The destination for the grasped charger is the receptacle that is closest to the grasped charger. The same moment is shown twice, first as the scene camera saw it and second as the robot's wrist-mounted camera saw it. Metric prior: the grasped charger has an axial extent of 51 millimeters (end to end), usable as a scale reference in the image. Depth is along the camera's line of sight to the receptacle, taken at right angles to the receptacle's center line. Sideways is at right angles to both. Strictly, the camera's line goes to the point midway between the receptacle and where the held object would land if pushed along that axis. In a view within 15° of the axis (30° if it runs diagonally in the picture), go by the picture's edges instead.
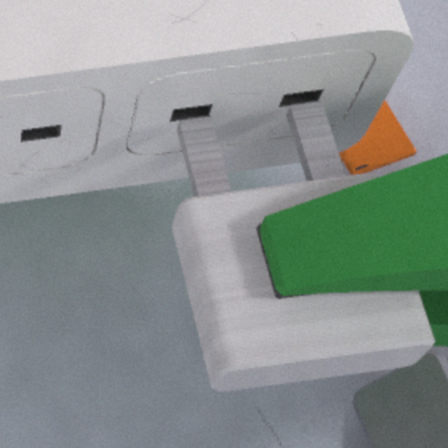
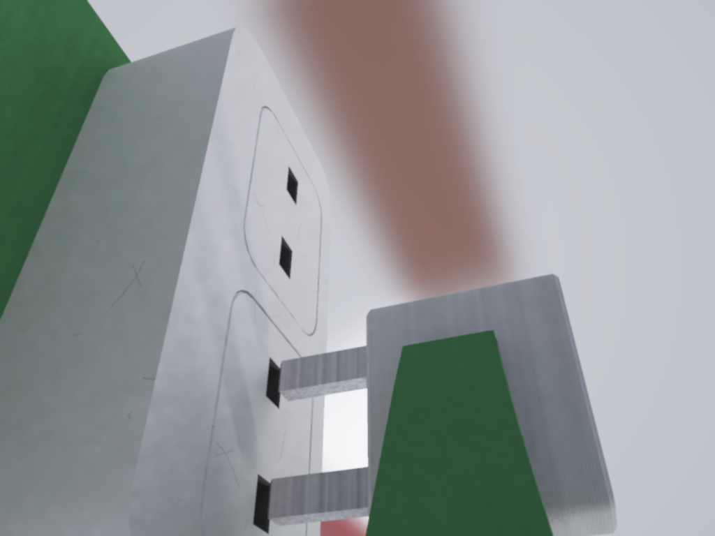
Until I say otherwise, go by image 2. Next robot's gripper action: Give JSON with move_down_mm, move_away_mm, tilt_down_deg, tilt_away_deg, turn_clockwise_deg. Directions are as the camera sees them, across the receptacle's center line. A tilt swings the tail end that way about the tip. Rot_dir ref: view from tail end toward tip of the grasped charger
{"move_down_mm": 0.0, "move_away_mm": 0.0, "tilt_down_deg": 0, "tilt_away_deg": 0, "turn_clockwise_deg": 0}
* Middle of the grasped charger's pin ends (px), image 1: [248, 113]
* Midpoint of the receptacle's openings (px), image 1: [246, 105]
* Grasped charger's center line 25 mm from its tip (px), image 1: [282, 231]
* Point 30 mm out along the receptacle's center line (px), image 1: [287, 247]
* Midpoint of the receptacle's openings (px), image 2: [269, 439]
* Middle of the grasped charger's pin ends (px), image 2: [278, 438]
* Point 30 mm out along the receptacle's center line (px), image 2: [437, 414]
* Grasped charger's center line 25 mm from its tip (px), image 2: [418, 417]
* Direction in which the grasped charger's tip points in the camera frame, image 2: [-0.95, 0.20, 0.26]
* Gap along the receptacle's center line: 1.7 mm
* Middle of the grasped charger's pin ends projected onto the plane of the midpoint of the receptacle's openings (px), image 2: [269, 439]
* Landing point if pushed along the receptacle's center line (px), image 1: [245, 105]
